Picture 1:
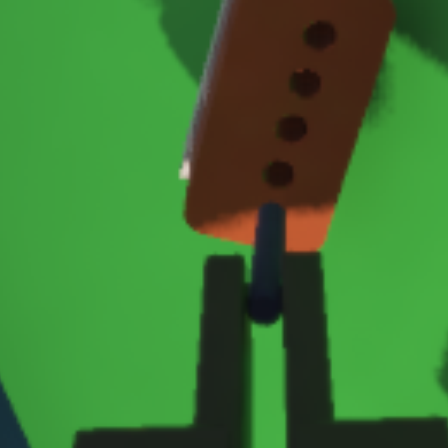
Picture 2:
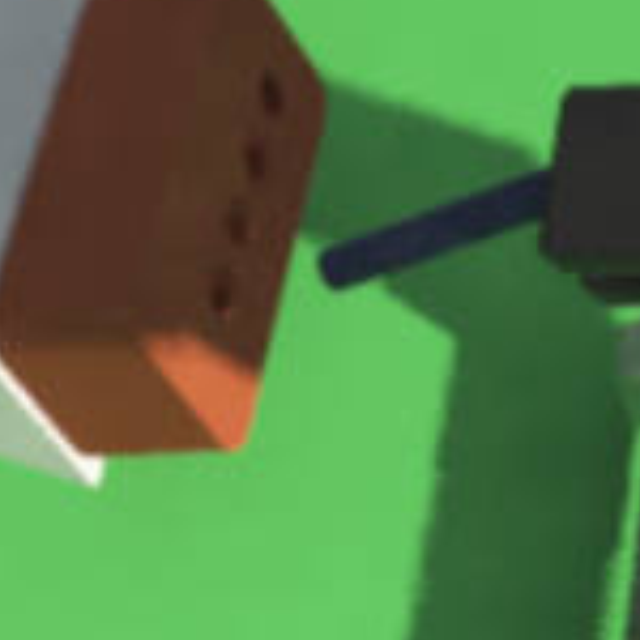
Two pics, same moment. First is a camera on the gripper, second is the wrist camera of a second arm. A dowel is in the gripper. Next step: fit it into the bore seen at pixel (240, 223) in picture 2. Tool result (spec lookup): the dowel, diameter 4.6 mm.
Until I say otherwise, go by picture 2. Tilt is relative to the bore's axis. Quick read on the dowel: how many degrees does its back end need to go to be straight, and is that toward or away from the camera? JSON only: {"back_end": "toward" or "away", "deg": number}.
{"back_end": "toward", "deg": 5}
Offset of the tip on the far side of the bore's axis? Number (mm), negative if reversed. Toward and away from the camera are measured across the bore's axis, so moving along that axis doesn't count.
-6.5
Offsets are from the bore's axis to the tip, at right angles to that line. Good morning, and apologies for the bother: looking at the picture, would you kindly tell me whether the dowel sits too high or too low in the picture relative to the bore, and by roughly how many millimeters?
Too low, by 6.0 mm
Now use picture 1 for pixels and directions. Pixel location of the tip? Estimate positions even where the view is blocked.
x=272, y=215
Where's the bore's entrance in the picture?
x=292, y=130
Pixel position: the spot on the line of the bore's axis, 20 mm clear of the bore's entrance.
x=295, y=201
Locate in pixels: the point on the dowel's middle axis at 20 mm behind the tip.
x=267, y=268
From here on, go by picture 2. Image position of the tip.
x=324, y=273
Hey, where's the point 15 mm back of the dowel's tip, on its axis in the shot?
x=469, y=220
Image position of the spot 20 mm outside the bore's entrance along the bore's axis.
x=427, y=201
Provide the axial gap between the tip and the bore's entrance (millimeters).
11.6
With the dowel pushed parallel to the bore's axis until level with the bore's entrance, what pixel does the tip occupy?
x=217, y=284
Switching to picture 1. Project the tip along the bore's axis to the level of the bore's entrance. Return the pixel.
x=271, y=174
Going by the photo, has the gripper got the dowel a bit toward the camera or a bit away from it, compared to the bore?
A bit away from the camera, 8.1 mm.
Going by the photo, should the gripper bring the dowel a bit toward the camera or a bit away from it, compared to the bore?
A bit toward the camera, 8.1 mm.
